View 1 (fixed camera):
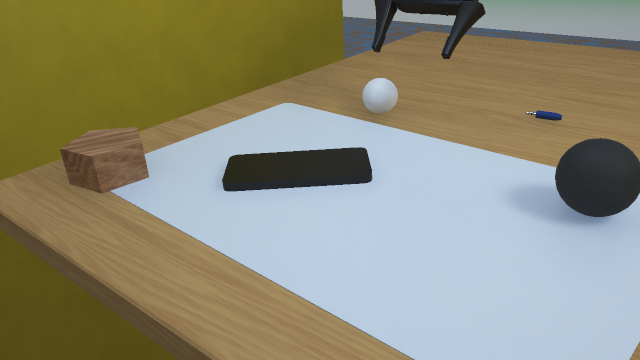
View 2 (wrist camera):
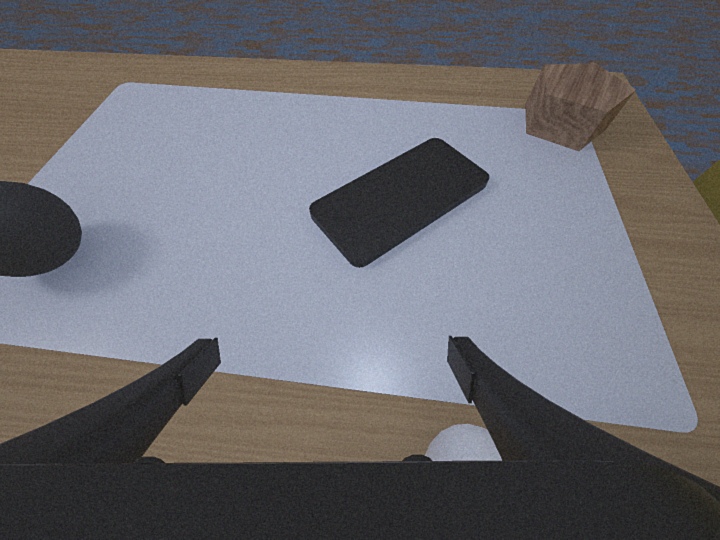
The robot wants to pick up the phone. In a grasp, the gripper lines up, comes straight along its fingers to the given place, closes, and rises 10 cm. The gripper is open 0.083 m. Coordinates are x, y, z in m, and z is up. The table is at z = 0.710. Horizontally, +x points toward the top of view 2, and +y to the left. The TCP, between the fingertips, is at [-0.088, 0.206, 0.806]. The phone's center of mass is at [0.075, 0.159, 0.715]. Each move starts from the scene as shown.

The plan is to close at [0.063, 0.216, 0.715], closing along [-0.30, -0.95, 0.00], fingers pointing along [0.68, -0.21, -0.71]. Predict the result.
A finger hits the phone on the way in.

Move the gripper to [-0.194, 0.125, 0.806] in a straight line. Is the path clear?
Yes.

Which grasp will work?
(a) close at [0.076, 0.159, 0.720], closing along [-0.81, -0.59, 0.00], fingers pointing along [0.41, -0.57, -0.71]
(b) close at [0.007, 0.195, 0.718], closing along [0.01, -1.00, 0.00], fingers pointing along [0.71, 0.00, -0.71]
(a)

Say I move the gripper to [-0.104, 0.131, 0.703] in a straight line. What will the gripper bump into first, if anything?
The table

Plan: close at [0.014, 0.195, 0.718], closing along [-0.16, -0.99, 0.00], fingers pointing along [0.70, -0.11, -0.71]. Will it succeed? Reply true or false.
false

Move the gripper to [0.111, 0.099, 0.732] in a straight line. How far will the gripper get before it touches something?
All the way

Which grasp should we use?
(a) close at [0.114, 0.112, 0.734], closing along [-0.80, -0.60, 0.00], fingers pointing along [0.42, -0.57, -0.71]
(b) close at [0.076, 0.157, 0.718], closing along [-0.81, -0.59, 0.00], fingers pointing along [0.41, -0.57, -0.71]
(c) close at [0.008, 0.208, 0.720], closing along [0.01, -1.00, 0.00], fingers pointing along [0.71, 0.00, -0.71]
(b)

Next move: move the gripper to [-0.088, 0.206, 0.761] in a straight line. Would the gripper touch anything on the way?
No.
